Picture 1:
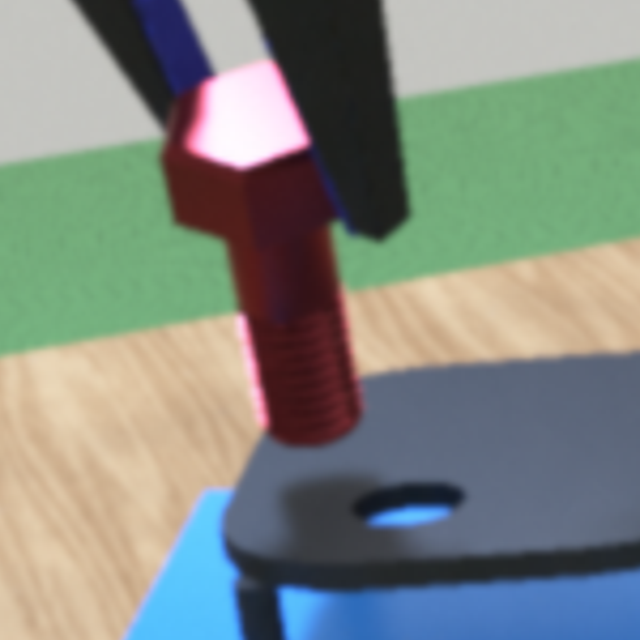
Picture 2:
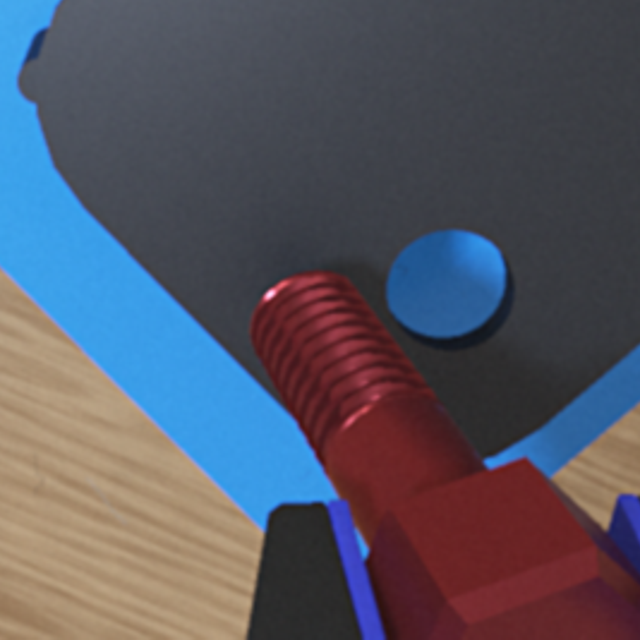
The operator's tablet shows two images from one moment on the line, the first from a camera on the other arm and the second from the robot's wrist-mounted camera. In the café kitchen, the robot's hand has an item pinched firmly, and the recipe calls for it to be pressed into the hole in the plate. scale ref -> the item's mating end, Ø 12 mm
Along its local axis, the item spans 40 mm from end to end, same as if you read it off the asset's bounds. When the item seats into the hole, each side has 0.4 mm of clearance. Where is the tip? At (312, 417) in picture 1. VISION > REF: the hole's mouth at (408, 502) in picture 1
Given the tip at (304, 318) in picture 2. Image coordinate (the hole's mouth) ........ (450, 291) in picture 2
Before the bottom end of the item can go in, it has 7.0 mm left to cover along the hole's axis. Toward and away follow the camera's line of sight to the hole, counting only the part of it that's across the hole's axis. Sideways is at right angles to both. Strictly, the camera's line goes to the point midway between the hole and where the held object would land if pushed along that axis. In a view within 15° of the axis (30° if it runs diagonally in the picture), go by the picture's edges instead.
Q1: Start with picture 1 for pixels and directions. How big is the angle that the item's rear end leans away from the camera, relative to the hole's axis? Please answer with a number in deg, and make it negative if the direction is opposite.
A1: -21
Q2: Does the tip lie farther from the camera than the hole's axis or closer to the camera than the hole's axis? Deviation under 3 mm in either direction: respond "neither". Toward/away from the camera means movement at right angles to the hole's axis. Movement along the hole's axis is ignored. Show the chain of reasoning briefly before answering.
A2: Picture 1: tip at (312, 417), hole at (408, 502)
Picture 2: tip at (304, 318), hole at (450, 291)
Let g be the gap along the axis, d the offset away from picture 1's camera, and s the offset to the right in picture 1
s ≈ -9.3 mm
In picture 1 it looks 10.8 mm out along the axis: 0.94 g + 0.34 d + 0.01 s = 10.8
In picture 2 it looks -4.4 mm out along the axis: 0.43 g - 0.83 d - 0.34 s = -4.4
Solving: g = 7.0 mm, d = 12.7 mm
Answer: Farther
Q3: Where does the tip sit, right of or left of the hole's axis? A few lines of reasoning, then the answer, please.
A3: Tip at (312, 417), hole at (408, 502)
Gap along the axis ≈ 7.0 mm
Pushed straight in, it lands at (320, 475)
Its miss has a component of 83.3 px left
Scale that way ≈ 8.93 px/mm
Offset = 83.3 / 8.93 = 9.3 mm
Answer: Left
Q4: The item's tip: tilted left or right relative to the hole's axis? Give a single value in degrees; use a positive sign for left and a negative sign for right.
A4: -2
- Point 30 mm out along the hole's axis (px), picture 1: (374, 236)
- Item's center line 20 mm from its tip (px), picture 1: (285, 274)
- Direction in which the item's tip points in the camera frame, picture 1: [0.08, 0.71, 0.70]
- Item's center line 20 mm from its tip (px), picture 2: (401, 467)
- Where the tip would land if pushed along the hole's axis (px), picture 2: (295, 290)
